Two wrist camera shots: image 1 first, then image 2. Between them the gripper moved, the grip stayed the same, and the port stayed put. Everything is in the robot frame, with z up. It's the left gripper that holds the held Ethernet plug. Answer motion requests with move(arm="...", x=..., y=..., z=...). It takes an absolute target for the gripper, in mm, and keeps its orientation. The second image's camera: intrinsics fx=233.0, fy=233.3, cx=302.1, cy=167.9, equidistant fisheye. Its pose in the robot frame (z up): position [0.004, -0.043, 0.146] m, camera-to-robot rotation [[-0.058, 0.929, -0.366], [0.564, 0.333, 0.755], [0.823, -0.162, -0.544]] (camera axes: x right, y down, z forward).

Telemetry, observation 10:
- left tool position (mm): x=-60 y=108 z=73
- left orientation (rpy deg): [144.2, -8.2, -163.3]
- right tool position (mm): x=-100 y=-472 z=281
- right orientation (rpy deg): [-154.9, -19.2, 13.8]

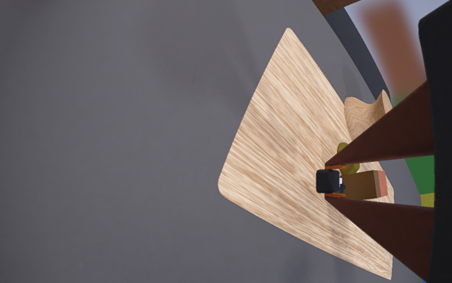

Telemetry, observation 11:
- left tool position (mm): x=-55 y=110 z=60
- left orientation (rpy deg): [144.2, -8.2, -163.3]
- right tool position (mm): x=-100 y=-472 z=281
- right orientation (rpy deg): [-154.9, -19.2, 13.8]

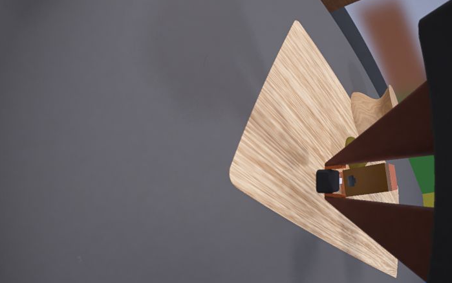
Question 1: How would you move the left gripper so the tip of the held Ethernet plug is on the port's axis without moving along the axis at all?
move(arm="left", x=-55, y=110, z=54)

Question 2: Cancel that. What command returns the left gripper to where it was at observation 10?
move(arm="left", x=-60, y=108, z=73)

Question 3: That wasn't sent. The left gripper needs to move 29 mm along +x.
move(arm="left", x=-26, y=110, z=60)

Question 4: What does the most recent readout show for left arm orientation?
[144.2, -8.2, -163.3]
